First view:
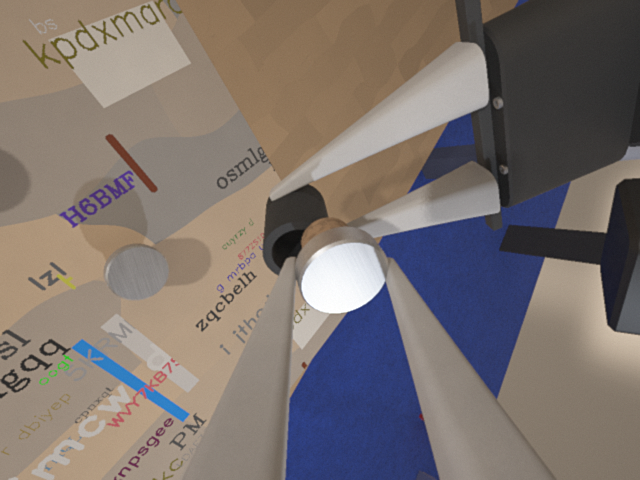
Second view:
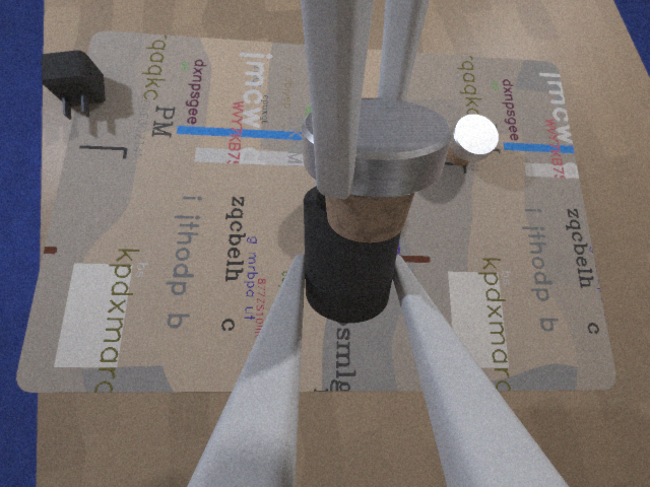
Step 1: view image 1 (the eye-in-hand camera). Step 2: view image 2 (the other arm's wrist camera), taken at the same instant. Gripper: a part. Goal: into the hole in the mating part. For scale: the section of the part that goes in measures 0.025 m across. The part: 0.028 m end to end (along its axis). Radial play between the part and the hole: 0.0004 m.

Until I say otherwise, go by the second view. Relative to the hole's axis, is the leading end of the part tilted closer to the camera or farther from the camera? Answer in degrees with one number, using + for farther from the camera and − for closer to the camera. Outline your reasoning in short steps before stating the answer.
If it were straight, the part would be seen about 61° from end-on
It's seen about 53° from end-on
Its tail end leans 61 - 53 = 8° closer to the camera, so its leading end points farther from the camera
Answer: 8
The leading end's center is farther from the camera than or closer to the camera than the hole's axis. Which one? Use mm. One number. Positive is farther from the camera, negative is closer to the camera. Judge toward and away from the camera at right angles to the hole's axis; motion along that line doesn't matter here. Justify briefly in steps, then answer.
The second view: leading end at [365, 217], hole at [354, 200]
The first view: leading end at [326, 239], hole at [299, 252]
Let g be the gap along the axis, d the offset away from the second view's camera, and s the offset to the right in the second view
s ≈ 4.1 mm
In the second view it looks -4.7 mm out along the axis: 0.89 g + 0.45 d - 0.01 s = -4.7
In the first view it looks 12.4 mm across the axis (right is positive): -0.97 d - 0.24 s = 12.4
Solving: g = 1.7 mm, d = -13.8 mm
Answer: -13.8
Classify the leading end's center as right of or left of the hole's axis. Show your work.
Leading end at [365, 217], hole at [354, 200]
Gap along the axis ≈ 1.7 mm
Pushed straight in, it lands at [365, 222]
Its miss has a component of 13.1 px right
Scale that way ≈ 3.17 px/mm
Offset = 13.1 / 3.17 = 4.1 mm
Answer: Right
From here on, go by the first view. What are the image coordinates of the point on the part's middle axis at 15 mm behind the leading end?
[335, 259]
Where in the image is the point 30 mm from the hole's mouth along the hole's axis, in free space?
[303, 300]
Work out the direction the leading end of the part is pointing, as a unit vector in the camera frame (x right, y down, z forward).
[-0.23, -0.53, 0.81]
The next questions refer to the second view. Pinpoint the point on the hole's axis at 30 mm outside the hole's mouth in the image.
[361, 104]
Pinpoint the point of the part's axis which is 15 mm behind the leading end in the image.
[370, 171]
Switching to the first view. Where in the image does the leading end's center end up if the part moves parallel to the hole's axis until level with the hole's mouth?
[326, 237]
